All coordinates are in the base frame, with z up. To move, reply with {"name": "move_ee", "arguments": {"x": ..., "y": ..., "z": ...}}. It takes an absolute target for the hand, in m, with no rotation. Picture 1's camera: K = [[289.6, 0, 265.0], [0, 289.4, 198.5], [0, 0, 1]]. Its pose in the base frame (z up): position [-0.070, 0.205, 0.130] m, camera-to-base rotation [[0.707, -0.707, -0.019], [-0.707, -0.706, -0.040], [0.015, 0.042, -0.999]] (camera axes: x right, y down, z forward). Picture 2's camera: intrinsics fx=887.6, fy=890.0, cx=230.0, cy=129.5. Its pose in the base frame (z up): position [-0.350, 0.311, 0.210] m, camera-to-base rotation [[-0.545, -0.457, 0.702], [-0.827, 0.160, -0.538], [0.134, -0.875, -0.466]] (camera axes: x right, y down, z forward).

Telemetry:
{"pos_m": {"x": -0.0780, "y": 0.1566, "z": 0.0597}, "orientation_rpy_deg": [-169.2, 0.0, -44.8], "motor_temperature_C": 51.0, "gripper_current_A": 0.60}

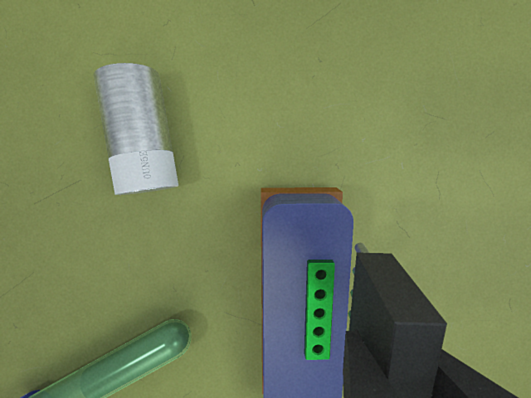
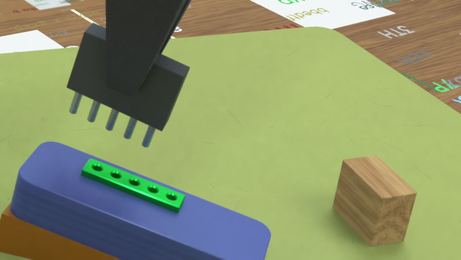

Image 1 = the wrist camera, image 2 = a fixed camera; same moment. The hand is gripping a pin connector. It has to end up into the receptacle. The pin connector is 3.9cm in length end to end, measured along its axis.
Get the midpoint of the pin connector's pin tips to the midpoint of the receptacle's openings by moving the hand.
{"name": "move_ee", "arguments": {"x": -0.0939, "y": 0.1518, "z": 0.0425}}
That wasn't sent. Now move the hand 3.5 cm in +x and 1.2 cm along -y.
{"name": "move_ee", "arguments": {"x": -0.0430, "y": 0.1446, "z": 0.0597}}
